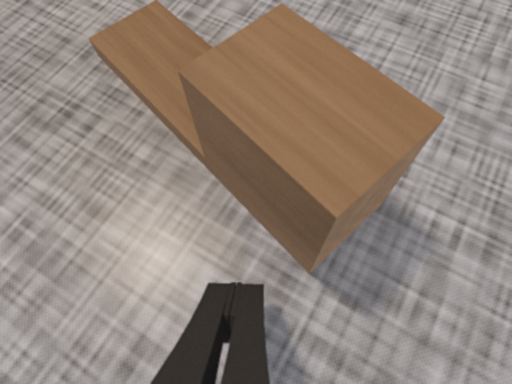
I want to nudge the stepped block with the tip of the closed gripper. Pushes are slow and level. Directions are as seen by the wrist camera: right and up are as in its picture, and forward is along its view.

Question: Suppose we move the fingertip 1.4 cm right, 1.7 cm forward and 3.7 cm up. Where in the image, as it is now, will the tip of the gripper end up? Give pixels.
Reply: [278, 179]

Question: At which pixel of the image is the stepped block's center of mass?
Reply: [263, 129]

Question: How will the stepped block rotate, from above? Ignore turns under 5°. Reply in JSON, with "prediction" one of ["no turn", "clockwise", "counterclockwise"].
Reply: {"prediction": "counterclockwise"}
